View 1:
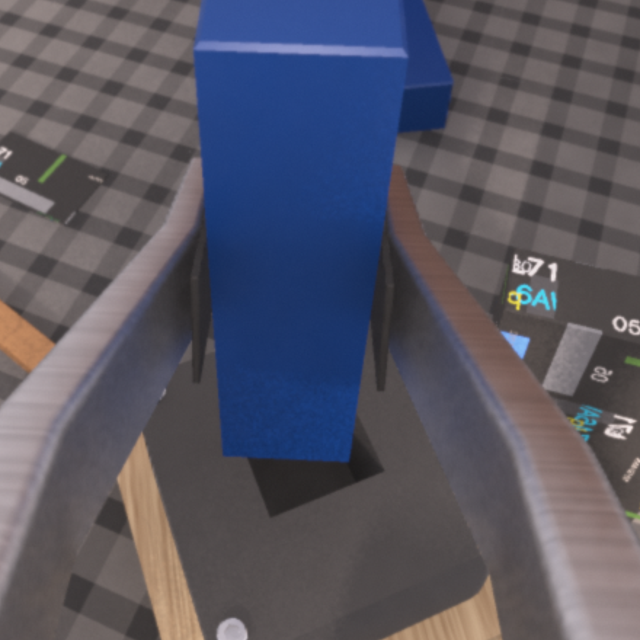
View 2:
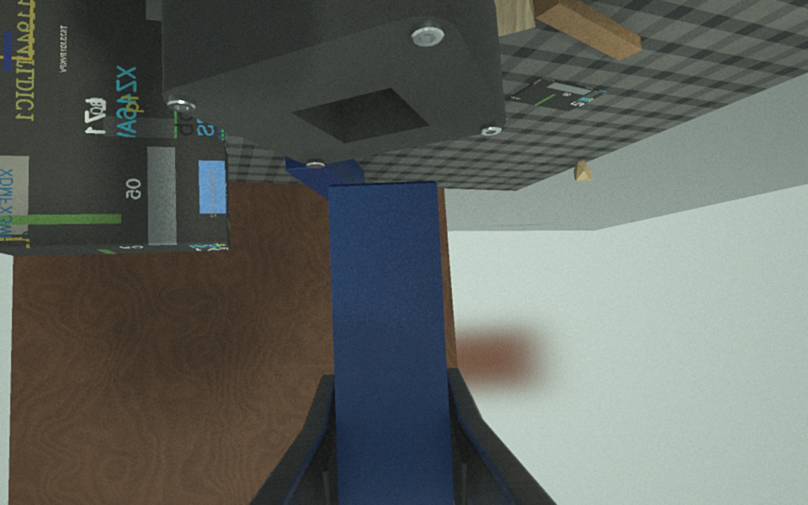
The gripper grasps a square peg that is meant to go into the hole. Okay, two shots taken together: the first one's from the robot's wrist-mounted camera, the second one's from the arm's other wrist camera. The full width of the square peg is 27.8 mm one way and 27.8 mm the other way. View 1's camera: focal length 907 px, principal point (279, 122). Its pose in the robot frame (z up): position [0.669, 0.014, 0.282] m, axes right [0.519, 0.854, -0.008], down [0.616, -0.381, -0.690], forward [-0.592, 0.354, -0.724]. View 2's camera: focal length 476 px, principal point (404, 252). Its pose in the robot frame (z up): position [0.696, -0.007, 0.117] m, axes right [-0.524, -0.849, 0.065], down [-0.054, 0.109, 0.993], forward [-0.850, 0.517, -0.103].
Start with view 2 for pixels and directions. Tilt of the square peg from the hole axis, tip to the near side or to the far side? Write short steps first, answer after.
If it were straight, the square peg would be seen about 77° from end-on
It's seen about 78° from end-on
Its tail end leans 78 - 77 = 1° to the far side, so its tip points to the near side
Answer: near side
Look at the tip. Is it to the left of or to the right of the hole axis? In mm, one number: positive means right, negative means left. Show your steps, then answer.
Tip at (383, 192), hole at (364, 119)
Gap along the axis ≈ 22.5 mm
Pushed straight in, it lands at (378, 116)
Its miss has a component of 13.9 px right
Scale that way ≈ 3.46 px/mm
Offset = 13.9 / 3.46 = 4.0 mm
Answer: +4.0
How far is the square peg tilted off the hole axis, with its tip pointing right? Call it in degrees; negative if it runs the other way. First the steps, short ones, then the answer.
Tip at (383, 192)
50 mm back along its center line: (390, 372)
If it were straight, that would be at (394, 372)
The difference has a component of 3.3 px left
At about 3.66 px/mm, that's 3.3 / 3.66 = 0.9 mm
Its tail end leans asin(0.9 / 50) = 1° that way, so its tip points right
Answer: +1
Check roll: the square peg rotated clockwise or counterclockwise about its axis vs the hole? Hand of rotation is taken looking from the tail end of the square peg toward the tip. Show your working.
Across its tip, its midline runs from (336, 194) to (429, 191)
Matched to the hole, that would run from (342, 198) to (426, 187)
So it's rolled about 24° clockwise
Answer: clockwise
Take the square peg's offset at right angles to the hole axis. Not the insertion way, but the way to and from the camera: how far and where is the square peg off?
1.8 mm too close to the camera
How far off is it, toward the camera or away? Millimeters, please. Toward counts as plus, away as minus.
+1.8 mm
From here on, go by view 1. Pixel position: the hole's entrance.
(304, 438)
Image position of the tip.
(287, 402)
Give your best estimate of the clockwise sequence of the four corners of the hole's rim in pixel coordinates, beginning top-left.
(227, 406), (334, 367), (385, 471), (270, 518)
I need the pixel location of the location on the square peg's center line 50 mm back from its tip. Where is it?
(292, 274)
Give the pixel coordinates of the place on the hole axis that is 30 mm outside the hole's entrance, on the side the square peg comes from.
(305, 380)
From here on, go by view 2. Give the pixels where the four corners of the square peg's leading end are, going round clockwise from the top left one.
(331, 184), (433, 180), (425, 199), (341, 203)
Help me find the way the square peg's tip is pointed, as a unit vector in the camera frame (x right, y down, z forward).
[-0.05, -1.00, 0.08]
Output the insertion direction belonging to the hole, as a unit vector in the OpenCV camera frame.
[-0.07, -0.99, 0.10]
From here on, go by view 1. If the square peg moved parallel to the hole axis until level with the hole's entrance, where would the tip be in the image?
(287, 444)
